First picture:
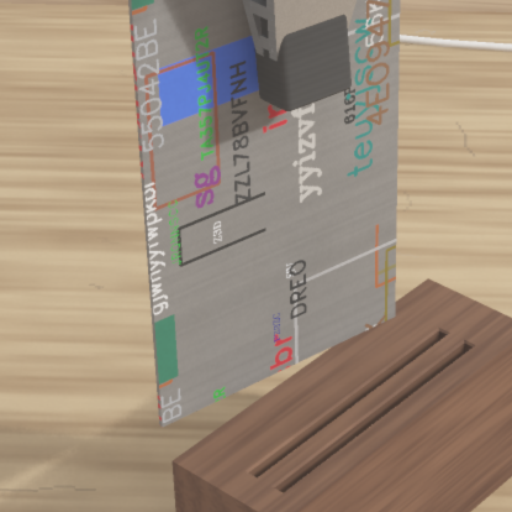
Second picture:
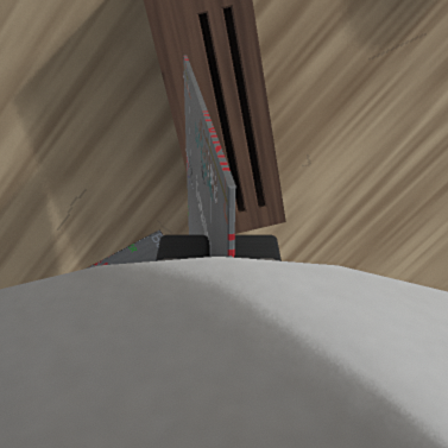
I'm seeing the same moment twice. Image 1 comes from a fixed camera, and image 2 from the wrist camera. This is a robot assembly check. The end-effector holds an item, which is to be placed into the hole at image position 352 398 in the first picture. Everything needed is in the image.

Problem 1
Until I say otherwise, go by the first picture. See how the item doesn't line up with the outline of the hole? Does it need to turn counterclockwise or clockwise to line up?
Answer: counterclockwise
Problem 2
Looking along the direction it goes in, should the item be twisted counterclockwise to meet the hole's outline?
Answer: Yes.
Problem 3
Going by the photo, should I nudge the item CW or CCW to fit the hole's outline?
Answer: Nudge it 11.6° CCW.
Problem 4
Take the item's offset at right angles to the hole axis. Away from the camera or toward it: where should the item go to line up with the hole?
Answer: Toward it
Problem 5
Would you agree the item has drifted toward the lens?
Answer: No
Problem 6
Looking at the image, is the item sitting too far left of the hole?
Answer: Yes
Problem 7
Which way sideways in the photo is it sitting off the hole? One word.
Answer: left
